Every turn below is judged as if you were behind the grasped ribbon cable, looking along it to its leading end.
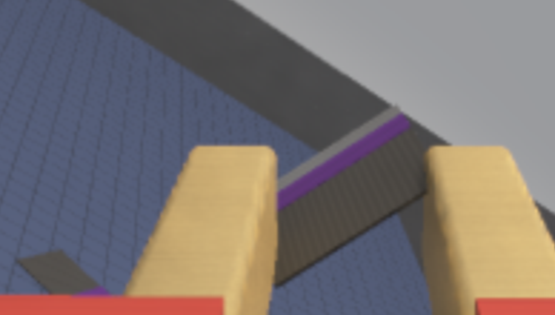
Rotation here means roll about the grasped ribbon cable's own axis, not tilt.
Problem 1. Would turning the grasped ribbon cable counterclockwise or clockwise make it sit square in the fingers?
clockwise
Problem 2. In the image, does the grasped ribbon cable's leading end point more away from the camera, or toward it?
away
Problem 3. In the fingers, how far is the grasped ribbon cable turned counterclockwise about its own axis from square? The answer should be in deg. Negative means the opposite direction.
31
